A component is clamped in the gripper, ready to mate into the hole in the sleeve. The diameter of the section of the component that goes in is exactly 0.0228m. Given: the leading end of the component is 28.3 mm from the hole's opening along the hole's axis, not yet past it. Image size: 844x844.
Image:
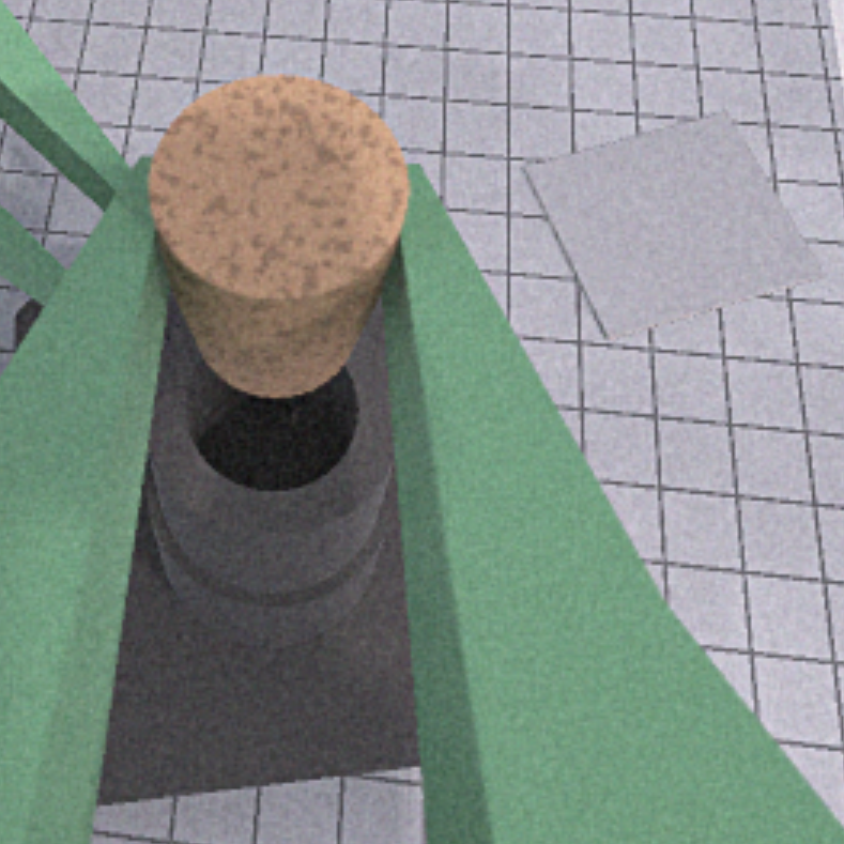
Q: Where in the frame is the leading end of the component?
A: (275, 319)
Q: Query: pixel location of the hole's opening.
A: (271, 405)
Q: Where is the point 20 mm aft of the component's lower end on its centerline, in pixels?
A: (276, 239)
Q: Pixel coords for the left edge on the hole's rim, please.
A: (185, 402)
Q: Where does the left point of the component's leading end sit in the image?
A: (193, 316)
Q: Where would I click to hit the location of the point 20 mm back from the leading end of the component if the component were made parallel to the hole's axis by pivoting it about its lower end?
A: (277, 239)
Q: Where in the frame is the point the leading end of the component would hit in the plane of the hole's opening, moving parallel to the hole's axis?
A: (272, 404)
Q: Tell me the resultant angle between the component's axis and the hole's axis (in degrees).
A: 0
